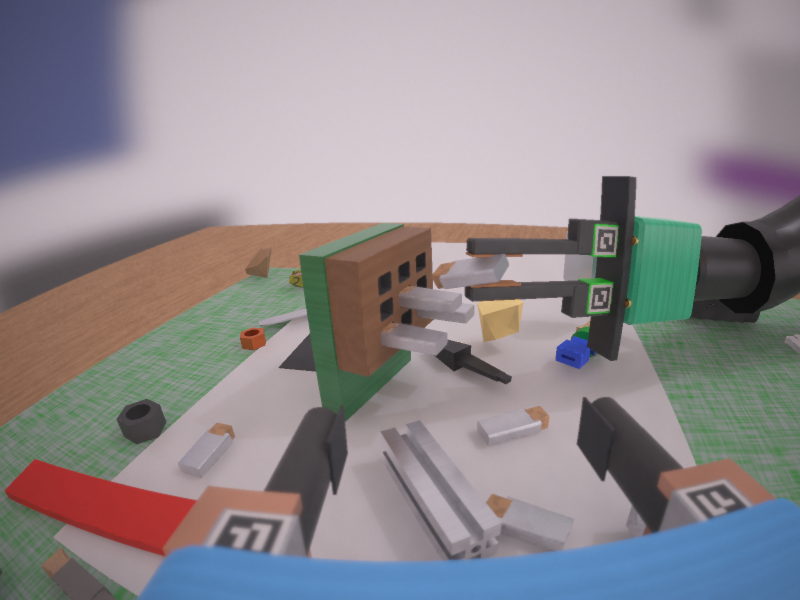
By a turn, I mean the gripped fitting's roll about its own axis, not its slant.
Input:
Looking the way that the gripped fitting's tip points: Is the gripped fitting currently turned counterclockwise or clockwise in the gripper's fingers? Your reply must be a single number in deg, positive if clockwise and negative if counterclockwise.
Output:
-28
